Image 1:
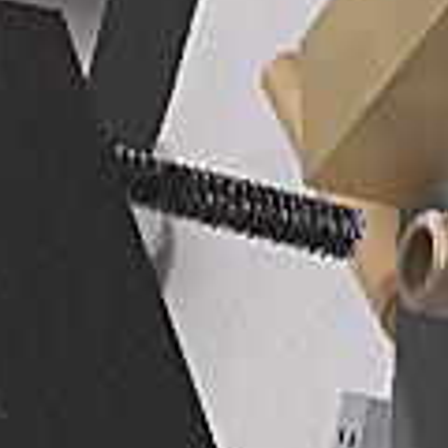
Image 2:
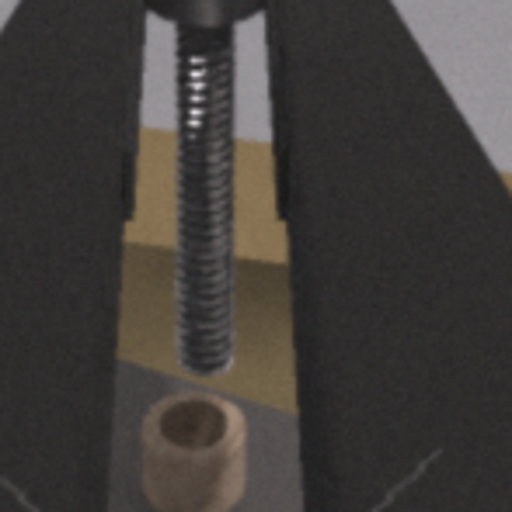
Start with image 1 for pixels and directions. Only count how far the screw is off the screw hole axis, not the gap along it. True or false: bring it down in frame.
True

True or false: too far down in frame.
False

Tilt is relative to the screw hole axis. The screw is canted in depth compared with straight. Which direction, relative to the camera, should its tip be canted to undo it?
Away from the camera

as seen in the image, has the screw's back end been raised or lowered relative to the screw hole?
it's been raised.
